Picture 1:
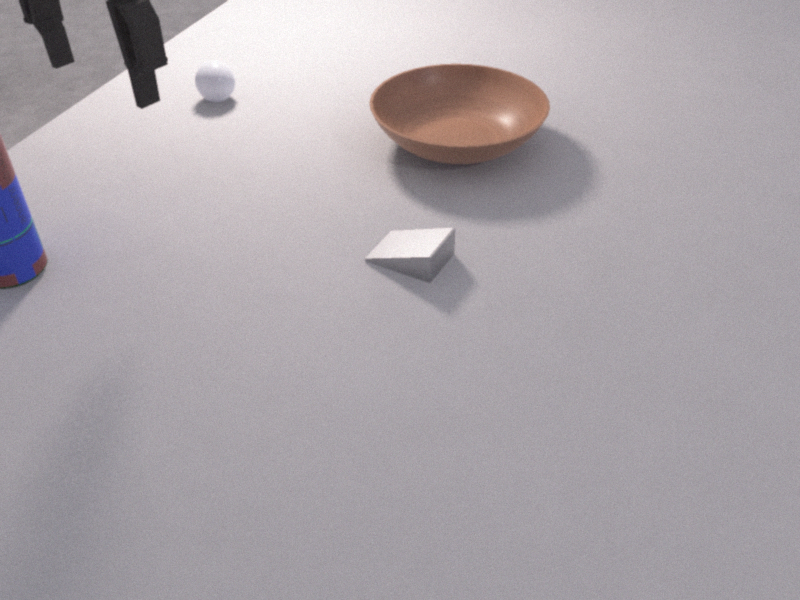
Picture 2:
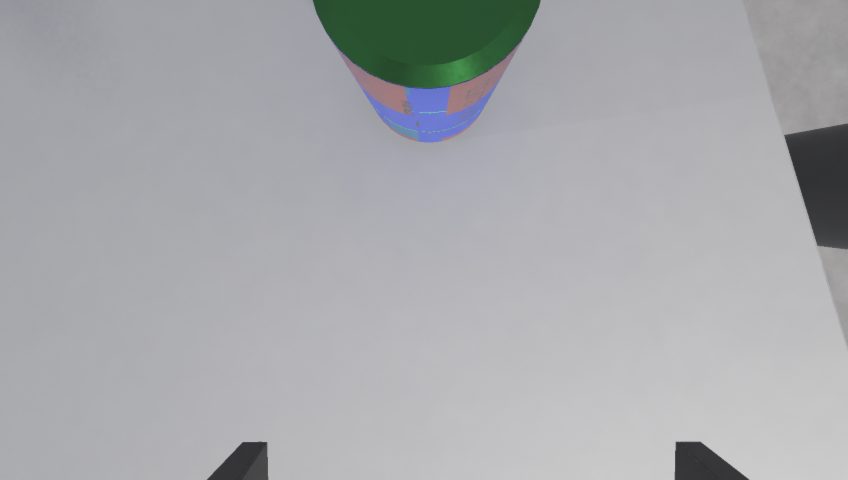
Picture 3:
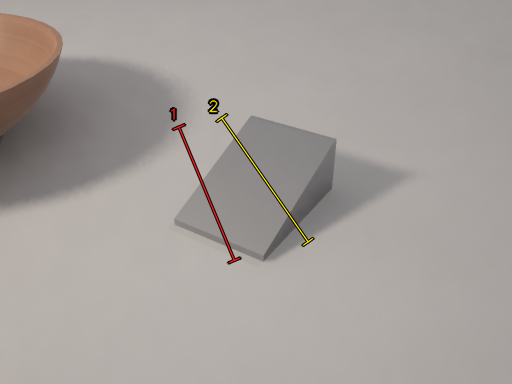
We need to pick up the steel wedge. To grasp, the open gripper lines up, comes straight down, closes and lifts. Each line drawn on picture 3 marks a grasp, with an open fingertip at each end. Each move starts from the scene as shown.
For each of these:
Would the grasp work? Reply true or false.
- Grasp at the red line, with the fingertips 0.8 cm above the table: false
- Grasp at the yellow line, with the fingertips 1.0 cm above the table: false
